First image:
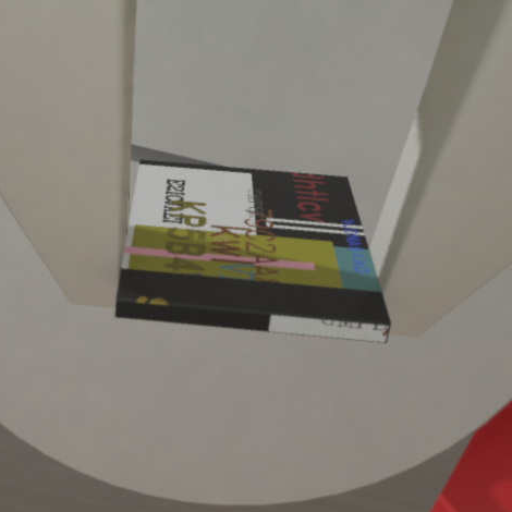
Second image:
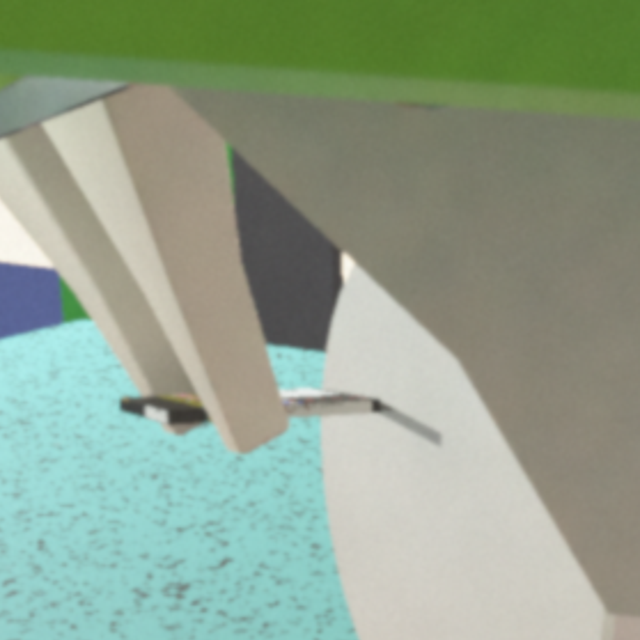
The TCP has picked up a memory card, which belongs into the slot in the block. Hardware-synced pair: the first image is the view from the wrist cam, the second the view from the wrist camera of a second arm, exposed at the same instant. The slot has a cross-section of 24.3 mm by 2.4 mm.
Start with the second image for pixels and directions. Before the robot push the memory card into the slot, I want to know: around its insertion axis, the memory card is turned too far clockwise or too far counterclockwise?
Too far counterclockwise

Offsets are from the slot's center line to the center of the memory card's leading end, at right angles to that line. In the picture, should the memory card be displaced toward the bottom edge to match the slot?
Yes

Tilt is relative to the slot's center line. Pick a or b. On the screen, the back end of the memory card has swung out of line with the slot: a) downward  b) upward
b

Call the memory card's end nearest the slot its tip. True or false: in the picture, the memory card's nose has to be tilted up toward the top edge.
True

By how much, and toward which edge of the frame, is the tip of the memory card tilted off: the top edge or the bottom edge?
3° toward the bottom edge

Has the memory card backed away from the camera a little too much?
No
